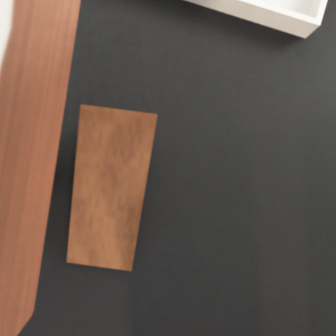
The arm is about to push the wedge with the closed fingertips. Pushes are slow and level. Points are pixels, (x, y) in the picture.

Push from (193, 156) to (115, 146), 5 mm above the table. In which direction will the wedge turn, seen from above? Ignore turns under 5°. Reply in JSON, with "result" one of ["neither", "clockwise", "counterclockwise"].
{"result": "counterclockwise"}
